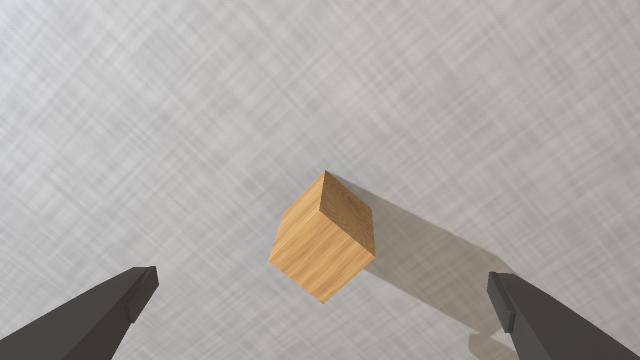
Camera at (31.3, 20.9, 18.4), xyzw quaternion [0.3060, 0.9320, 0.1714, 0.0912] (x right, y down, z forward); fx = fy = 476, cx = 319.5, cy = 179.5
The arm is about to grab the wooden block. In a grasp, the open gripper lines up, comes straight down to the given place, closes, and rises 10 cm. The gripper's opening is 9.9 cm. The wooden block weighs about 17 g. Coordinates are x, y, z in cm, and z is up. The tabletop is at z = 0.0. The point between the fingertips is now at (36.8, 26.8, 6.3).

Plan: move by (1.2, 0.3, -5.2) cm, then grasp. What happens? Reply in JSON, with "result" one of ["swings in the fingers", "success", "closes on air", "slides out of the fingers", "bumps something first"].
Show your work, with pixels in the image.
Open fingertips: (190, 222) and (431, 225)
Their height above the table: 1.1 cm
Way in: clear.
The fingers overlap it by 2.8 cm from their tips.
Width at the pads: 3.7 cm
Once gripped, the pads press on it head-on.
Weight: about 17 g
Center of mass: (324, 232), 0.1 cm horizontally from the middle of where it's gripped
The pads can hold that.
Answer: {"result": "success"}

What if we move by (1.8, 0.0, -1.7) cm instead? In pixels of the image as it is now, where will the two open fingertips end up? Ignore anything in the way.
(140, 272) and (425, 277)

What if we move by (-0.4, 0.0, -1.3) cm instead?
(182, 246) and (487, 250)

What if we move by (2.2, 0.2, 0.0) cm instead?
(114, 313) and (426, 321)

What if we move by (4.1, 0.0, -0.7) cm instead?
(82, 321) and (371, 328)

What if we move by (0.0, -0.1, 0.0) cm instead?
(156, 272) and (485, 278)
